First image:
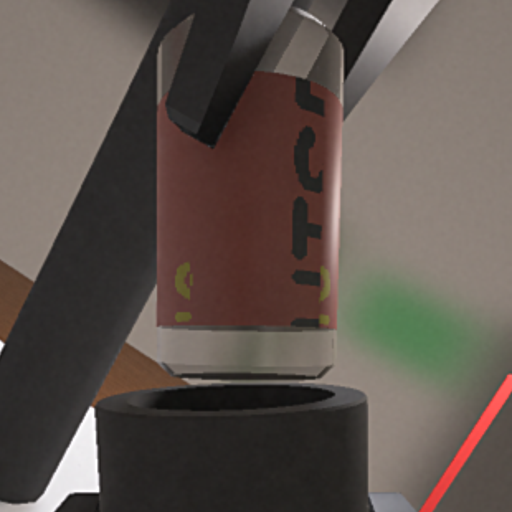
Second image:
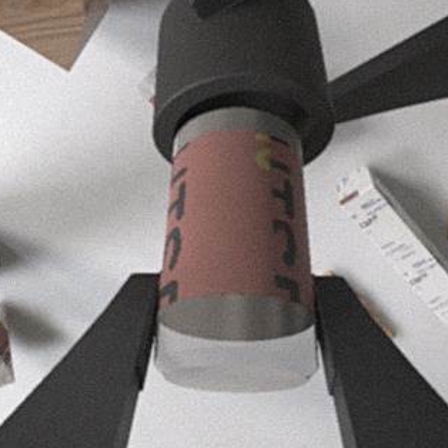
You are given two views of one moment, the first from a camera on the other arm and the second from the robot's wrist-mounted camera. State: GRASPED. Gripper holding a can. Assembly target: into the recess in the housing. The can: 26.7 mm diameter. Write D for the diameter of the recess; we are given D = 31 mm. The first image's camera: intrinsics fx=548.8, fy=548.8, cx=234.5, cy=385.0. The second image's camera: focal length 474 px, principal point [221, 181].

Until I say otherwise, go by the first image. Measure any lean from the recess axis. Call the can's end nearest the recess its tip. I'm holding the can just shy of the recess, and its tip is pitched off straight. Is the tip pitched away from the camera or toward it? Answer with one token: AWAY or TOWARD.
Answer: TOWARD

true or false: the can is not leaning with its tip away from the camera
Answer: true

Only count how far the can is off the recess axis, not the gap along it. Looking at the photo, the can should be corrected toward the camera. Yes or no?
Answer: Yes

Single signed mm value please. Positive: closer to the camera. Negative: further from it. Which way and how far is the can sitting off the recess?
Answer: -1

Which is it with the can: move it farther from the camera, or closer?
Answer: Move it closer to the camera, 1 mm.

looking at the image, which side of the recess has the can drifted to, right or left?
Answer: right

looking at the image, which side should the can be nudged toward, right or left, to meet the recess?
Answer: left

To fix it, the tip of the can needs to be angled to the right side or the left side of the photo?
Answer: It needs to be angled to the right side.

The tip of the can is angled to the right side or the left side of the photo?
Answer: It is angled to the left side.
